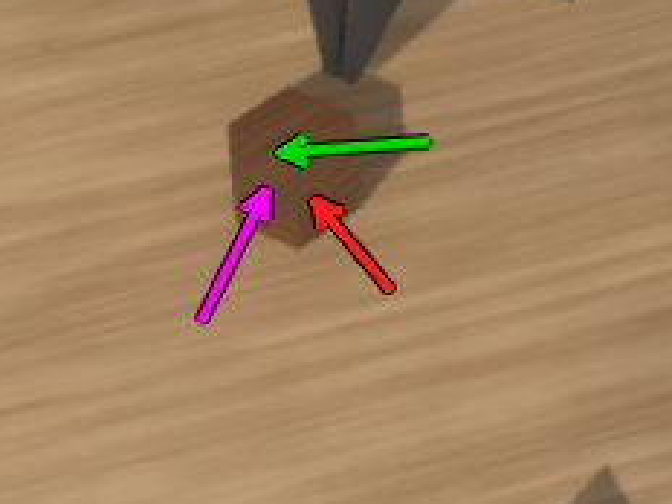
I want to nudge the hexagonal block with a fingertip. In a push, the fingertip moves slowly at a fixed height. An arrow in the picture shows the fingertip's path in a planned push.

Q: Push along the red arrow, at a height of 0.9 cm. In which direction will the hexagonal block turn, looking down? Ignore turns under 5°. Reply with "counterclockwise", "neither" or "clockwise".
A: neither
